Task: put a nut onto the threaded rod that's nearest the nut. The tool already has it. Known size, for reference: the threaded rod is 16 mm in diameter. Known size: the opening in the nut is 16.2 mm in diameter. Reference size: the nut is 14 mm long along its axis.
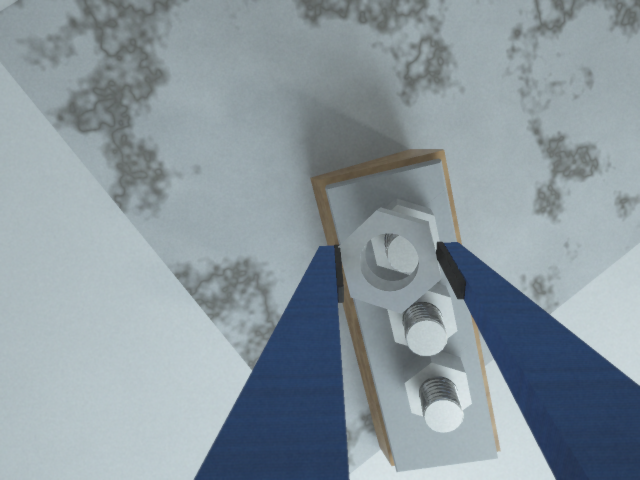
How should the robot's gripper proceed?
Tilt the nut's back end 4.3° right and 9.0° to the far side, pivoting on its leading end. Shift the nut 5.2 mm right and 9.1 mm to the far side. Then guide it straight on.
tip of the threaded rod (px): (408, 253)
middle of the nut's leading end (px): (392, 254)
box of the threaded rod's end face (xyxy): [387, 233, 428, 272]
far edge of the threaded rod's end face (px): (411, 271)
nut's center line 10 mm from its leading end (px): (389, 260)
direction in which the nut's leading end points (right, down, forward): [0.21, -0.13, 0.97]
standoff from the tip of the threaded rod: 27.5 mm
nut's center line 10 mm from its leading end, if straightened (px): (393, 265)
